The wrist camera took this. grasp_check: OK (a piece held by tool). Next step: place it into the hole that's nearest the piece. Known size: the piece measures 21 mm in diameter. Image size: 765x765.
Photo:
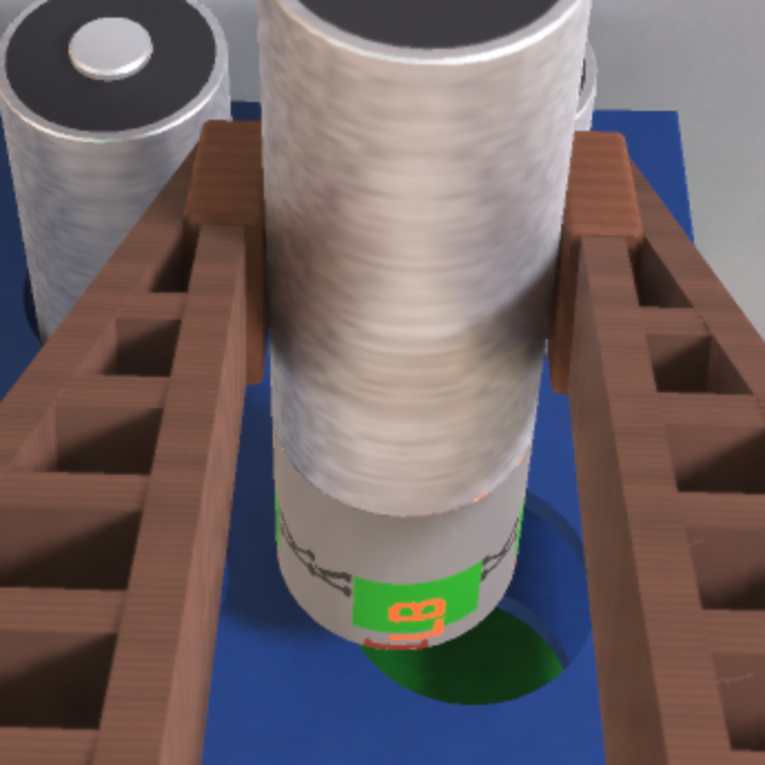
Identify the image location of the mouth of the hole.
(468, 585)
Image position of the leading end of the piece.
(396, 541)
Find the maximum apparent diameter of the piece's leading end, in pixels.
240
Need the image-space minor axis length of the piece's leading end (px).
210
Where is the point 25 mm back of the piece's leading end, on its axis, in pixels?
(405, 372)
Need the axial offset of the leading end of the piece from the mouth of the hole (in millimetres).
8.0
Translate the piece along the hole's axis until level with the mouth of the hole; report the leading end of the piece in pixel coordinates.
(394, 588)
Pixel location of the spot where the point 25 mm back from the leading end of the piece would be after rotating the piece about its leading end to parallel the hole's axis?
(405, 372)
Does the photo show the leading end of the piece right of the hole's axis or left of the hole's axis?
left
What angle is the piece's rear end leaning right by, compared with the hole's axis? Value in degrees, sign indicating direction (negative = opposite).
0
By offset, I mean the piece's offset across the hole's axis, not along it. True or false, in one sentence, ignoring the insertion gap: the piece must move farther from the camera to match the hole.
True, it must move farther from the camera.
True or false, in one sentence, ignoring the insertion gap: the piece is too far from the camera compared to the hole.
False, it is not too far from the camera.
